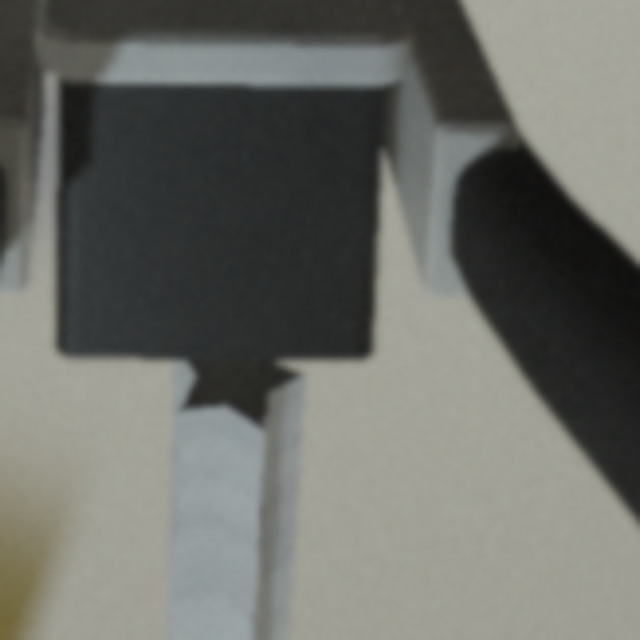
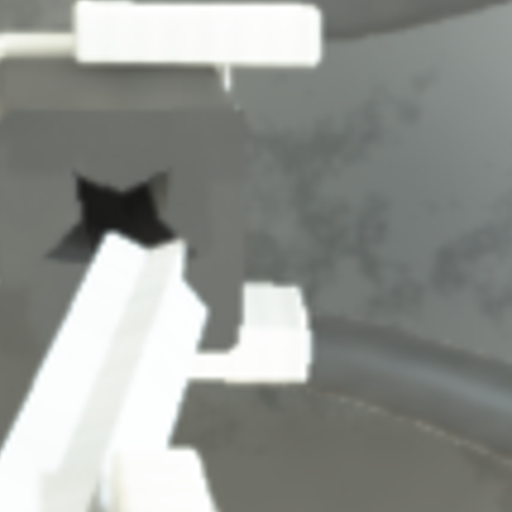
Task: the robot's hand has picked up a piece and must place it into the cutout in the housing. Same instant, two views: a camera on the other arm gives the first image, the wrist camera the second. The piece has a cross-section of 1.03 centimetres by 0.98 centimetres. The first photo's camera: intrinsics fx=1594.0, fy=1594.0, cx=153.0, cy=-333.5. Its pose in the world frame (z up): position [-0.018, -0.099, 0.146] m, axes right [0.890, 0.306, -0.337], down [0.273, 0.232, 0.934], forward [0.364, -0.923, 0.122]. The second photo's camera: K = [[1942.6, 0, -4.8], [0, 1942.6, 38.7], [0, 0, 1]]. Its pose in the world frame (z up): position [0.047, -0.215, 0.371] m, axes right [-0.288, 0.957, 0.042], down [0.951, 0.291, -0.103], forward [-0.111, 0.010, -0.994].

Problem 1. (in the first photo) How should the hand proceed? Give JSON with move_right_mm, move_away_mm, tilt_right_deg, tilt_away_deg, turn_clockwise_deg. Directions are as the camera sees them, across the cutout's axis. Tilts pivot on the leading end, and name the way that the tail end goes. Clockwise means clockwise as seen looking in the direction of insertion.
{"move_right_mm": -2.3, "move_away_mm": 1.2, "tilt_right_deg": 0, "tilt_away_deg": -14, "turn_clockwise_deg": -2}
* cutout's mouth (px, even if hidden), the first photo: (207, 277)
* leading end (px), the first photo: (234, 375)
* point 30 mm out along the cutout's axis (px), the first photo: (197, 632)
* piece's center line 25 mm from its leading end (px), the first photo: (224, 606)
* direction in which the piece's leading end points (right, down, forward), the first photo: [0.01, -0.92, -0.38]
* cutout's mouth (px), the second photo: (120, 234)
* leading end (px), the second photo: (145, 285)
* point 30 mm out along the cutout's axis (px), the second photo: (158, 366)
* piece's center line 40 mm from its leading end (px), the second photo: (58, 502)
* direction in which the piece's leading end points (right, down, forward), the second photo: [0.21, -0.23, 0.95]
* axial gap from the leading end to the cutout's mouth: 7.2 mm
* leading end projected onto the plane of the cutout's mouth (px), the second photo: (136, 257)
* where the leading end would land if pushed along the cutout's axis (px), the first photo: (237, 287)
